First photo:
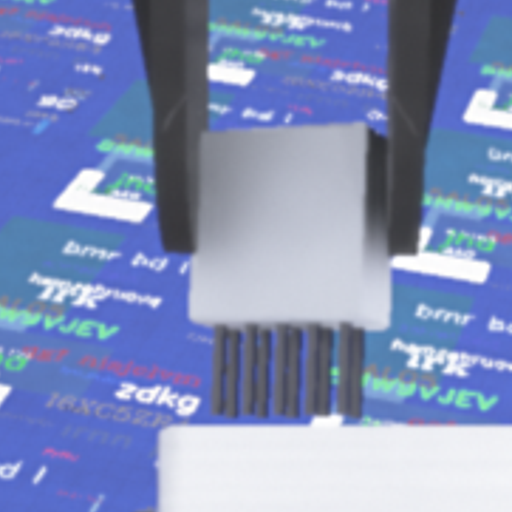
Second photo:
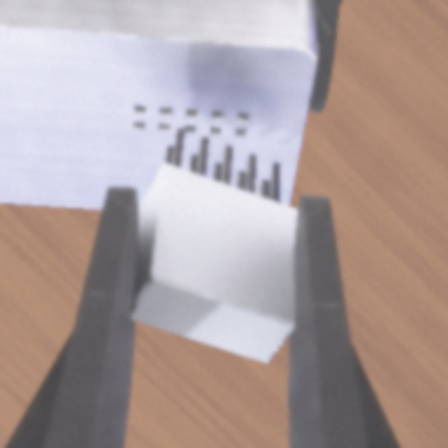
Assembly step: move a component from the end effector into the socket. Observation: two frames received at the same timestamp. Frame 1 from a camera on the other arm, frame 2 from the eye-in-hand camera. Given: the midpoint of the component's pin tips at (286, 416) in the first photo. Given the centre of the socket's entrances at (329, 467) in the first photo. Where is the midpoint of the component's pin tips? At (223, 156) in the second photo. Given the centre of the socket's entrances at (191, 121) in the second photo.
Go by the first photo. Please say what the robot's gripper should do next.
Tilt the component's back end 10.4 deg to the far side, pivoting on its tip. Twist it 19.1 deg counterclockwise, as seen from its back end. Shift the component 3 mm right. Then push it straight in.

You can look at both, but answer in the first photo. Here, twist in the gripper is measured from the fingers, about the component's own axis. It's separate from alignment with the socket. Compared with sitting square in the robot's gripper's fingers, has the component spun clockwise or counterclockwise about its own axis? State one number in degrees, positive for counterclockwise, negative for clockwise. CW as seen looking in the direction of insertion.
-21.8

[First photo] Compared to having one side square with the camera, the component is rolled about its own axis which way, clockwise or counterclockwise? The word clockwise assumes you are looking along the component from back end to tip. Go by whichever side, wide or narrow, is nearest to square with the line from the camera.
Clockwise

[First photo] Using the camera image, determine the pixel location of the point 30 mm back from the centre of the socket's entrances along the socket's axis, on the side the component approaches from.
(334, 93)

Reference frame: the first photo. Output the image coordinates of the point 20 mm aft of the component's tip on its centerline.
(295, 152)

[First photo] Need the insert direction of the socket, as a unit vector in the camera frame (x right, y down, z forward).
[0.00, 0.97, -0.26]

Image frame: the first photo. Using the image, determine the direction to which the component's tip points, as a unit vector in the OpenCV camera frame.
[-0.03, 1.00, -0.08]

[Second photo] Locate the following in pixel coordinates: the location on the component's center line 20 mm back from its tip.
(211, 311)

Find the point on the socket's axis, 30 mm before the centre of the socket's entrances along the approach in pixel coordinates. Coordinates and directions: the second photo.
(175, 394)

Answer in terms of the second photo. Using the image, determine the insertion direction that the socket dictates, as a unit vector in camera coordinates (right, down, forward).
[0.03, -0.79, 0.61]

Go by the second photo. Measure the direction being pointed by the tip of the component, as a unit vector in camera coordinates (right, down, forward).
[0.05, -0.66, 0.75]

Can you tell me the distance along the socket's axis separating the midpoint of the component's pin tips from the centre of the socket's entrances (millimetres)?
4 mm

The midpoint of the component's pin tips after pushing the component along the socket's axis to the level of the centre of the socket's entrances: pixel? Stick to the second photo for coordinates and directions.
(224, 125)

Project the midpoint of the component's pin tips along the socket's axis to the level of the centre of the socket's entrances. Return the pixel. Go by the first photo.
(285, 468)

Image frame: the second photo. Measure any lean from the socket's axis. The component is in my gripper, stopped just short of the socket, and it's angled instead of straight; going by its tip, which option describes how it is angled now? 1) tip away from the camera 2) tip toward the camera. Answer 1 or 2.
1

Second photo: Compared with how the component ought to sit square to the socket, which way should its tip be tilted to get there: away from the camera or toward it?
Toward it
